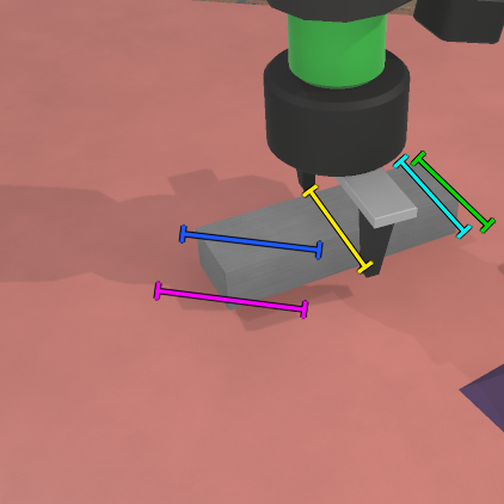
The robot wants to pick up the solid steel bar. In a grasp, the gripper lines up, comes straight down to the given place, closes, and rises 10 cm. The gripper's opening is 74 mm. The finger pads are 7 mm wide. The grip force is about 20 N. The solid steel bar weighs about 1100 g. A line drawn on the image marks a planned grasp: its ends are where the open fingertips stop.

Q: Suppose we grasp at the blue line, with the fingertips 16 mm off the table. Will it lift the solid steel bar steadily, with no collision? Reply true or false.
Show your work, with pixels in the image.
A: Open fingertips: (182, 233) and (319, 250)
Way in: a finger hits the solid steel bar at (318, 241).
Answer: false
